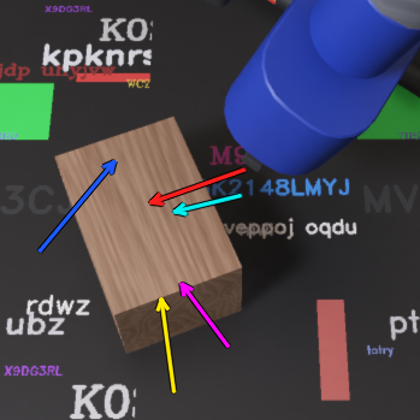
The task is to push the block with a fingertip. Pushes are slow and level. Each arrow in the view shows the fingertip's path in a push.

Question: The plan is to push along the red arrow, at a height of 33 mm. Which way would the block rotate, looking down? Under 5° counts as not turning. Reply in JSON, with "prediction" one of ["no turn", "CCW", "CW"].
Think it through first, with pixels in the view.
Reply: The push goes from [243, 169] to [151, 202].
In the view, it goes mostly left.
The center of mass is at [150, 235]. Projected to the push's height, it's at [149, 229].
The push's line passes above the center of mass.
Pushing left, above the center of mass, turns it counterclockwise.
Answer: {"prediction": "CCW"}
